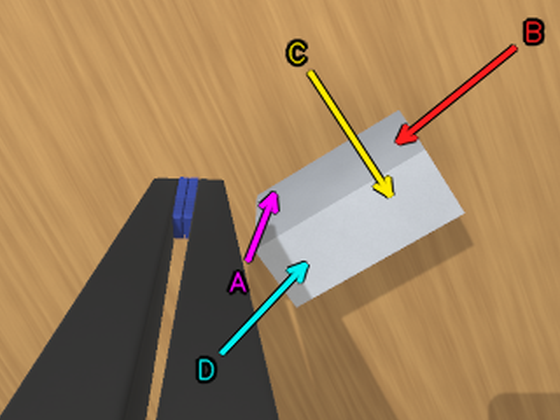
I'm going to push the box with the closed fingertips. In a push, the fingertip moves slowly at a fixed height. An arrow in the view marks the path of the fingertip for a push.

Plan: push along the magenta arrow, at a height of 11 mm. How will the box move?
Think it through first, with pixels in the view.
The push goes from (248, 259) to (273, 195).
In the view, it goes mostly up.
The center of mass is at (350, 203). Projected to the push's height, it's at (346, 190).
The push's line passes left of the center of mass.
Pushing up, left of the center of mass, turns it clockwise.
Answer: It slides, and turns clockwise by about 10° (seen from above).
